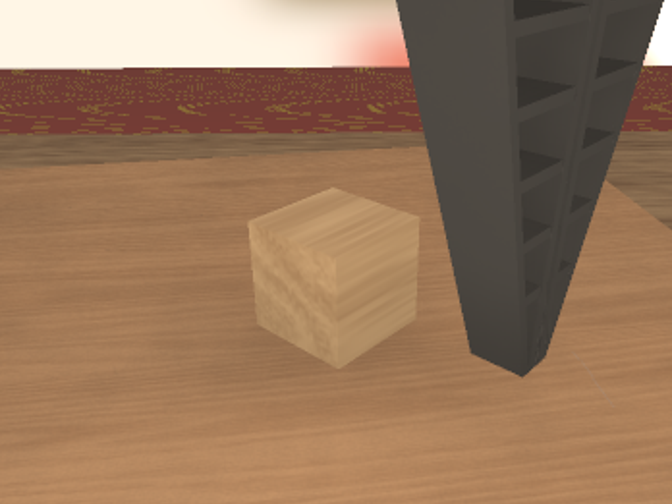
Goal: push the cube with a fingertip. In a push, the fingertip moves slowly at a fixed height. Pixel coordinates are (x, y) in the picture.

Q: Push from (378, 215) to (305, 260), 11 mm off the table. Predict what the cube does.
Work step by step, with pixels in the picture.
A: In the picture, it goes mostly left.
The center of mass is at (335, 272). Projected to the push's height, it's at (336, 285).
The push's line passes above the center of mass.
Pushing left, above the center of mass, turns it counterclockwise.
Answer: It slides, and turns counterclockwise by about 40° (seen from above).
